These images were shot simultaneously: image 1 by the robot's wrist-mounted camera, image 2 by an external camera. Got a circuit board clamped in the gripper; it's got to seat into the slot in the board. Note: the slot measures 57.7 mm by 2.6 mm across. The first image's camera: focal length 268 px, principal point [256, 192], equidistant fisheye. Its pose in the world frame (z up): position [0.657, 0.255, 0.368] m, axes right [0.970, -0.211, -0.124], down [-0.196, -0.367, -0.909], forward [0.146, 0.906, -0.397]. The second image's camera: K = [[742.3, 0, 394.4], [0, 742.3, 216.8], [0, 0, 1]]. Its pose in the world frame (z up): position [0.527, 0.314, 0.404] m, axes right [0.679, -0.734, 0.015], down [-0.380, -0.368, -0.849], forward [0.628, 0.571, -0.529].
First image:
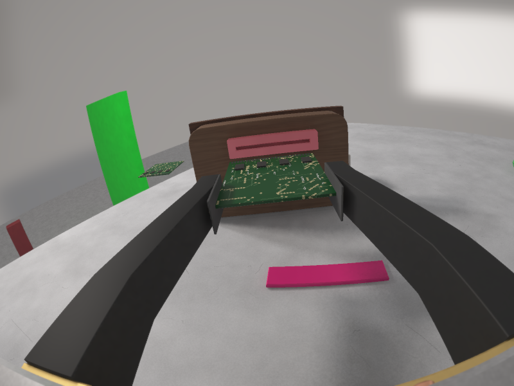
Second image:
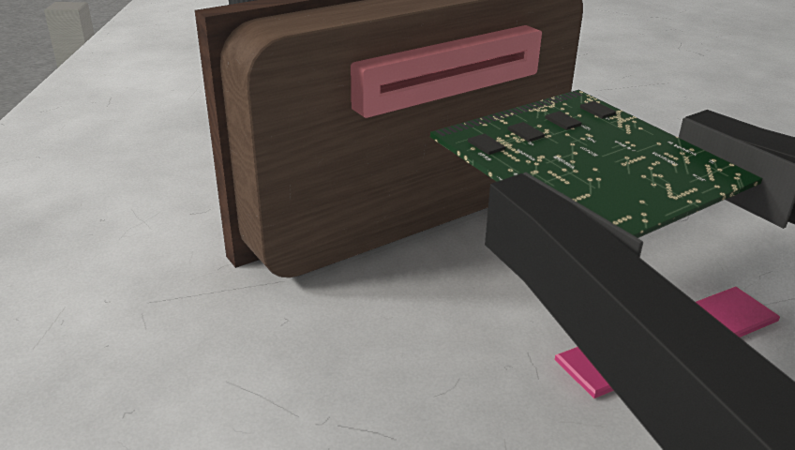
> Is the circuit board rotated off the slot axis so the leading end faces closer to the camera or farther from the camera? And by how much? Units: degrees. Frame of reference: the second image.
Closer, 1 deg

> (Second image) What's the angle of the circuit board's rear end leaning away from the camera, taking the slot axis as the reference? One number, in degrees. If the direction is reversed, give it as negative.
1

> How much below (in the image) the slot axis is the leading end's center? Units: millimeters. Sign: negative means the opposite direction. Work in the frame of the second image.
3.6

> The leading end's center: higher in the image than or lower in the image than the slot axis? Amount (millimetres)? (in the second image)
Lower, 3.6 mm

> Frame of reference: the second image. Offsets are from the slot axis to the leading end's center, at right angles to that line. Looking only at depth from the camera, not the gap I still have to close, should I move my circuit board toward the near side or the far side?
Toward the far side.

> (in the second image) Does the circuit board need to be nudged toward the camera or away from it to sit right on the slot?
Away from it

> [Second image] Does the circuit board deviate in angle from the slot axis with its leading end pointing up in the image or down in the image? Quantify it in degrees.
Up, 1 deg

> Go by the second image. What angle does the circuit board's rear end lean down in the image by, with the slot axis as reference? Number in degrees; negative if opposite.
1
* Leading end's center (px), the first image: [271, 158]
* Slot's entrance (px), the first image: [273, 144]
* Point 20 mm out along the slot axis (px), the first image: [274, 151]
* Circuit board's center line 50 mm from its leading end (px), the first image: [274, 188]
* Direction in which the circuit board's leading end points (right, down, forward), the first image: [0.01, -0.43, 0.90]
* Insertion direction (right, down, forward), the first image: [0.02, -0.40, 0.92]
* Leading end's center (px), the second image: [508, 111]
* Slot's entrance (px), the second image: [457, 72]
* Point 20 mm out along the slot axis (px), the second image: [499, 92]
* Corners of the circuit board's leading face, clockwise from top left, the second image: [432, 130], [576, 89], [575, 94], [432, 136]
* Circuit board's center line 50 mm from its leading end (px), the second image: [643, 187]
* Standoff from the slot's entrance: 27.6 mm
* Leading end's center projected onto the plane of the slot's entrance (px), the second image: [450, 81]
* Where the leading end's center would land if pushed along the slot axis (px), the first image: [270, 148]

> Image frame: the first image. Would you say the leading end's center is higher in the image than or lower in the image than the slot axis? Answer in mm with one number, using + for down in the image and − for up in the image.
2.9

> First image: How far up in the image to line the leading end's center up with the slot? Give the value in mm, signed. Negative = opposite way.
2.9
